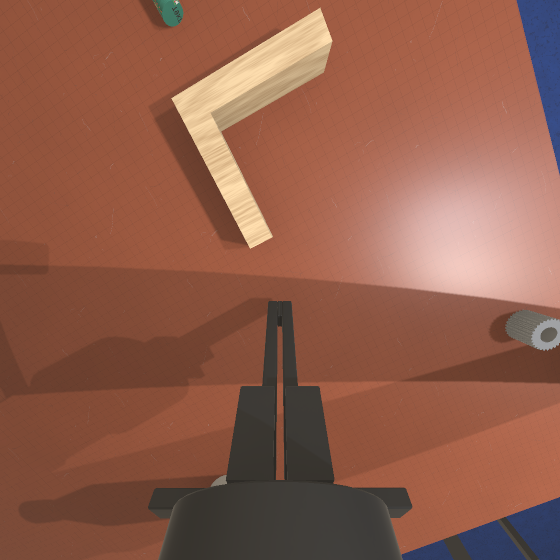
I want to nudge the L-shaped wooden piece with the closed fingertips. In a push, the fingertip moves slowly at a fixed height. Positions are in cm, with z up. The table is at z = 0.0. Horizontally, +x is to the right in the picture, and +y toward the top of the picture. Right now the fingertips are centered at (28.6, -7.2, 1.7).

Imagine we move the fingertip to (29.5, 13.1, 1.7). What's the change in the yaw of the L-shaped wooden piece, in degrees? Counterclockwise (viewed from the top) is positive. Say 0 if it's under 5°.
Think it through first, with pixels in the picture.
The push goes from (279, 306) to (291, 27).
In the picture, it goes mostly up.
The center of mass is at (244, 134).
The push's line passes right of the center of mass.
Pushing up, right of the center of mass, turns it counterclockwise.
Answer: 50
